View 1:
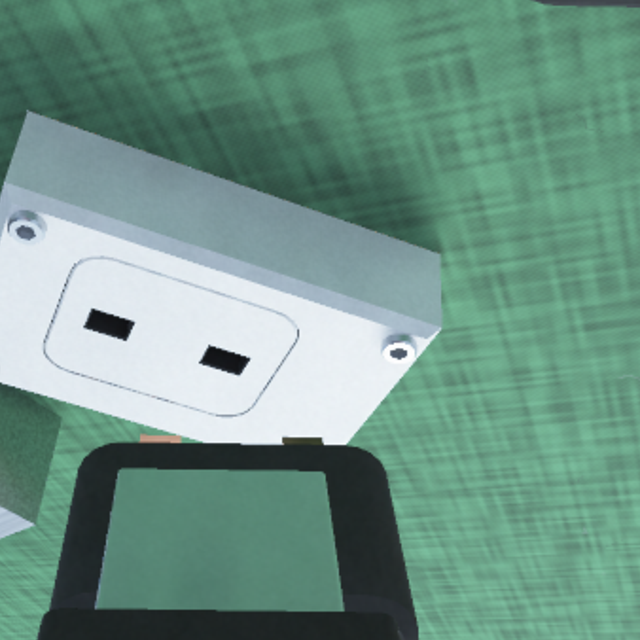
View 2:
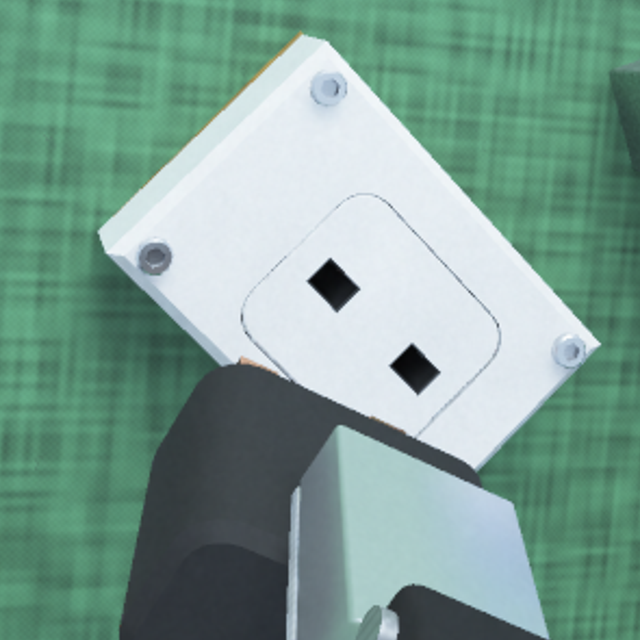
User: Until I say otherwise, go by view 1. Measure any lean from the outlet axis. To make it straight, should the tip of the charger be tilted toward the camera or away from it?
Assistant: The tip should be tilted 21° toward the camera.

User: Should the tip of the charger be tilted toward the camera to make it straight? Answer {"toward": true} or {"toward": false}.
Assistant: {"toward": true}

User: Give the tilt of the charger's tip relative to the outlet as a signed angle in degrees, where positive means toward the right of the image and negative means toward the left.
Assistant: -3°

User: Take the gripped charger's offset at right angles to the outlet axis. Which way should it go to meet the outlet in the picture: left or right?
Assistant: Left

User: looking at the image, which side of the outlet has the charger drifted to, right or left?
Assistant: right

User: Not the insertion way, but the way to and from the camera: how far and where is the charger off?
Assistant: 11.2 mm too close to the camera

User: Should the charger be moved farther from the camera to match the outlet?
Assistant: Yes

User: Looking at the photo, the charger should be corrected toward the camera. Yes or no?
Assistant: No

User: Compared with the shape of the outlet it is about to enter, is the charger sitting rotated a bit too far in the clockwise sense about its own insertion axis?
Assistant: No
